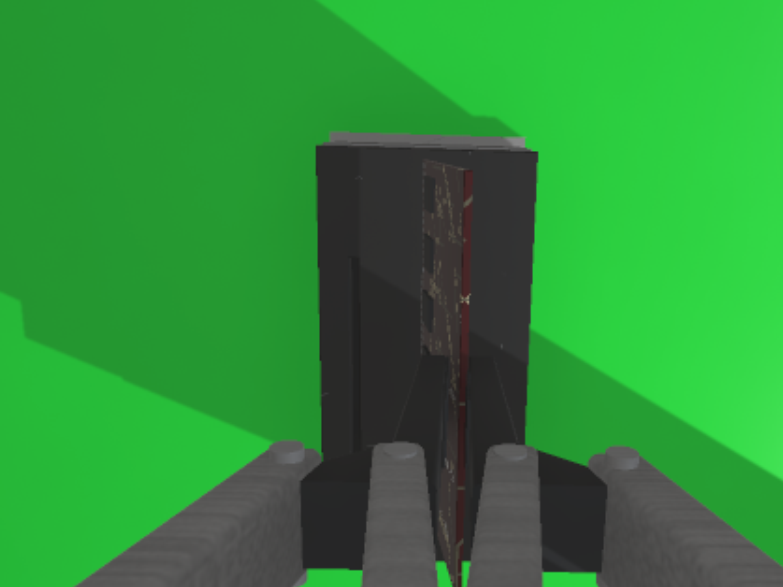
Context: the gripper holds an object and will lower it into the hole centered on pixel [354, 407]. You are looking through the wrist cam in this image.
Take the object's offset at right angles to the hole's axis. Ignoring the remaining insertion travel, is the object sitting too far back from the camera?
No.

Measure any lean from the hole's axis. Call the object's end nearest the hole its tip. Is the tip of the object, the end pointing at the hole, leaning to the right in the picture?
No

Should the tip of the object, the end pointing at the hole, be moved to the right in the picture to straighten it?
Yes

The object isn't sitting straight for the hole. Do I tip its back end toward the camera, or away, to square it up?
Away

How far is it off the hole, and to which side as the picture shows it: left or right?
14.8 mm to the right

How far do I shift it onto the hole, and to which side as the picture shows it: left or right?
14.8 mm to the left
